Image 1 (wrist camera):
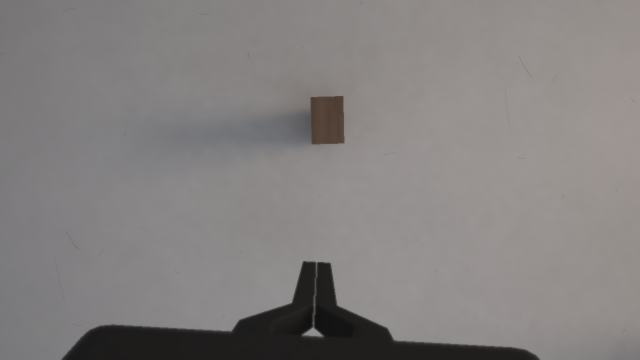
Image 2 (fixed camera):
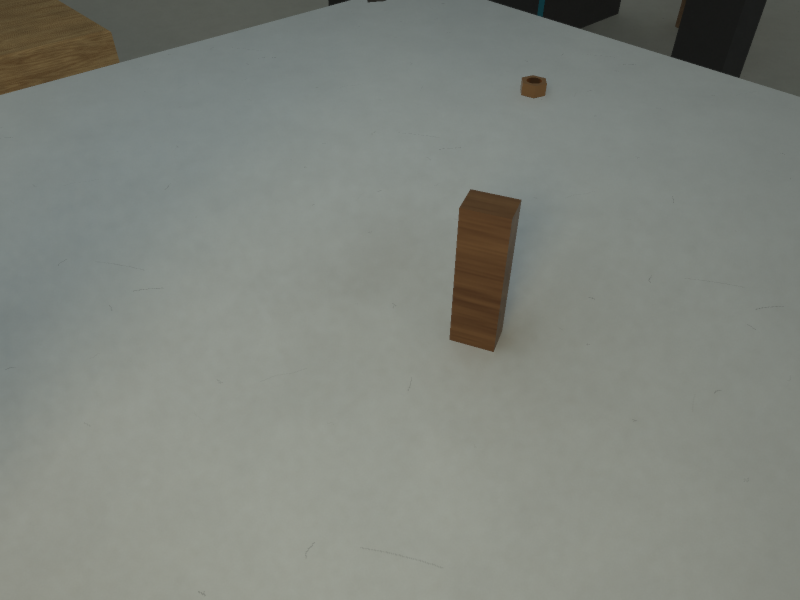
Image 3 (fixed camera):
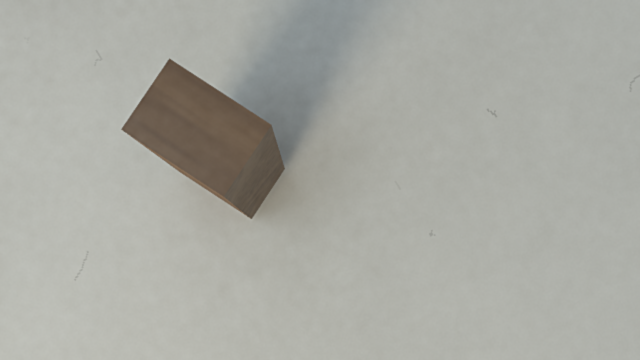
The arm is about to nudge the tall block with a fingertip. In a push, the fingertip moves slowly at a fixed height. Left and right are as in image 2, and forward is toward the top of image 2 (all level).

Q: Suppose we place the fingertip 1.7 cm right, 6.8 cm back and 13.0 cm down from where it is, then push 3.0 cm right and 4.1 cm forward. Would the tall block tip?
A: Yes
